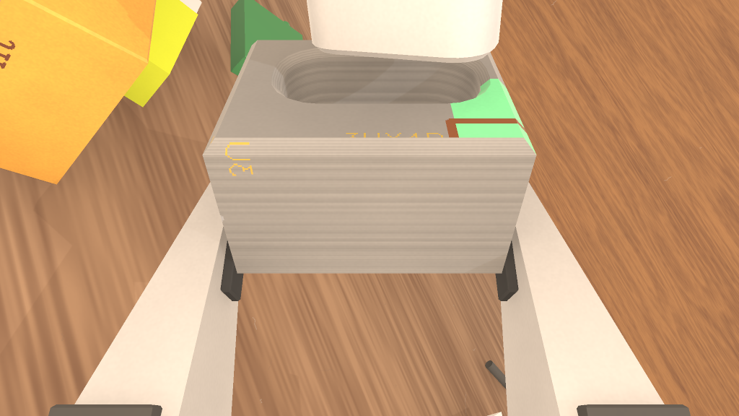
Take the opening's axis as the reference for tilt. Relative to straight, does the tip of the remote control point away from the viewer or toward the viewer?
toward

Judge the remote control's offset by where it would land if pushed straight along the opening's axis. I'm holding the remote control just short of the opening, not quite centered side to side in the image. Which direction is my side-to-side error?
Rightward.

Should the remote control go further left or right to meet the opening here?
left

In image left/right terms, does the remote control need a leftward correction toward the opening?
Yes

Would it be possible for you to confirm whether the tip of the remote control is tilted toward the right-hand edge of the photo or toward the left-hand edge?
It is tilted toward the right-hand edge.

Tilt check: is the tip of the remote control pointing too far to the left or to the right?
right

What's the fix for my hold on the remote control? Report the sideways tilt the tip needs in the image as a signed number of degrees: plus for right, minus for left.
-3.9°
